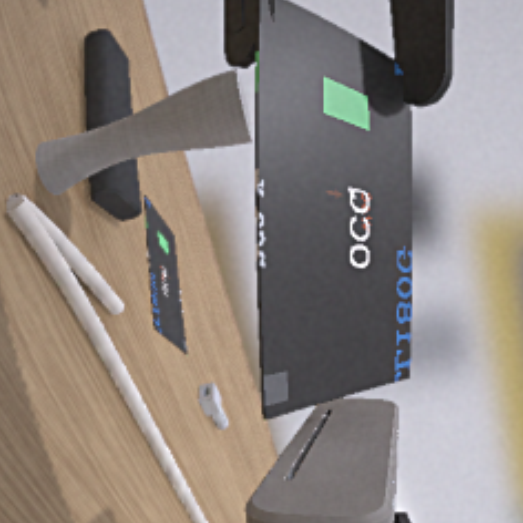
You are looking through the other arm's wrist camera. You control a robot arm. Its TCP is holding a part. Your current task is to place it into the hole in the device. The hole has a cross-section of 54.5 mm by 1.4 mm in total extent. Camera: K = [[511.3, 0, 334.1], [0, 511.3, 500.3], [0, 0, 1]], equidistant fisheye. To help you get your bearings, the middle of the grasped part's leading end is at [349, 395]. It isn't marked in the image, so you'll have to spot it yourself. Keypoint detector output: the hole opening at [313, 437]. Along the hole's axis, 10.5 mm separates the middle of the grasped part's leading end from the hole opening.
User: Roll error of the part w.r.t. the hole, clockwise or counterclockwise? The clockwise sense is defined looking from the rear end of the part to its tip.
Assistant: Clockwise
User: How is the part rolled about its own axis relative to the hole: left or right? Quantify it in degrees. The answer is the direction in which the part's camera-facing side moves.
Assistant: Left, 30°
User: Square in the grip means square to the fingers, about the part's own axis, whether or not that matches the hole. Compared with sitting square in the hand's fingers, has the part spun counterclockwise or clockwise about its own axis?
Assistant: Counterclockwise
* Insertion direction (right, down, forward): [0.01, 0.91, 0.41]
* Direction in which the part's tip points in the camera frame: [0.01, 0.91, 0.41]
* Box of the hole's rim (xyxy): [285, 410, 332, 478]
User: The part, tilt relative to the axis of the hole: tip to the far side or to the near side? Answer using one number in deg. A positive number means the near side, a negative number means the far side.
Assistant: 0
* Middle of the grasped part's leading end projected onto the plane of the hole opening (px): [349, 439]
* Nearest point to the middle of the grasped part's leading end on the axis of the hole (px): [312, 393]
